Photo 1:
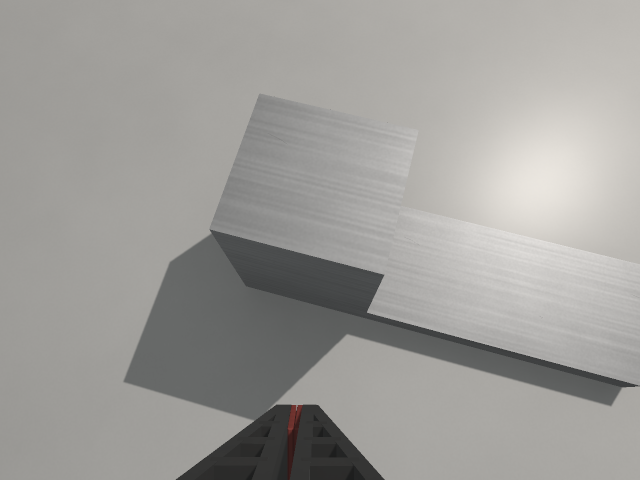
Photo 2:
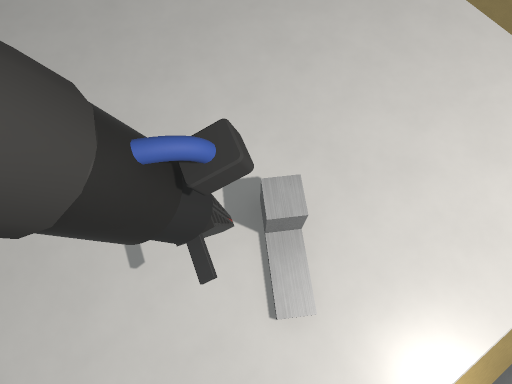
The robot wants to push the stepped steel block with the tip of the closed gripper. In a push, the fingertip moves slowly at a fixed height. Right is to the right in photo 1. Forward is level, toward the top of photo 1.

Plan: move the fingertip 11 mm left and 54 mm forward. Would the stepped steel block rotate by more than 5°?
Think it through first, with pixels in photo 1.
The push goes from (297, 429) to (267, 250).
In photo 1, it goes mostly up.
The center of mass is at (371, 241).
The push's line passes left of the center of mass.
Pushing up, left of the center of mass, turns it clockwise.
Answer: Yes

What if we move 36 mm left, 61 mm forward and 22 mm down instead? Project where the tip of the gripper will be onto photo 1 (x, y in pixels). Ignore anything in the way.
(207, 249)

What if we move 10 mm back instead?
(294, 469)

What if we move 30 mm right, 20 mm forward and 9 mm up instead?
(401, 354)

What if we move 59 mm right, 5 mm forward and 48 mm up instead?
(587, 412)
